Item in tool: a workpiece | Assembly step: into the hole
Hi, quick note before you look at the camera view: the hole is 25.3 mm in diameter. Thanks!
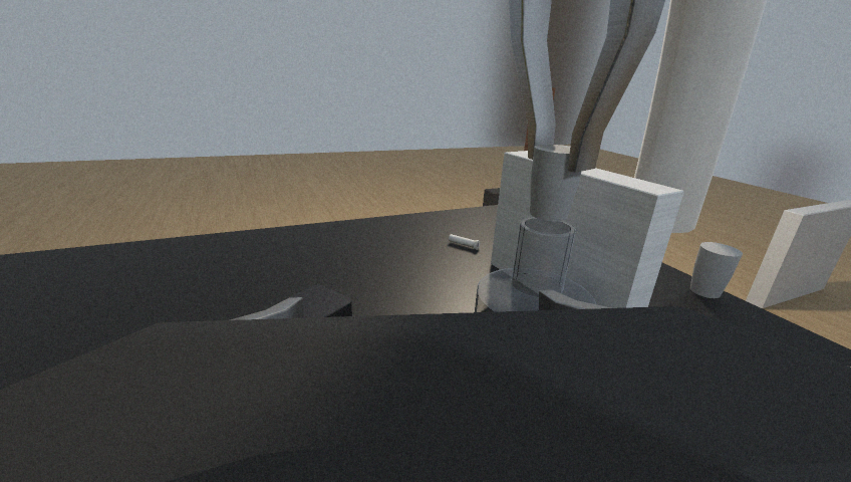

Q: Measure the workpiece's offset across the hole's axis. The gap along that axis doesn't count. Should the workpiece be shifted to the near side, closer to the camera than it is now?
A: Yes
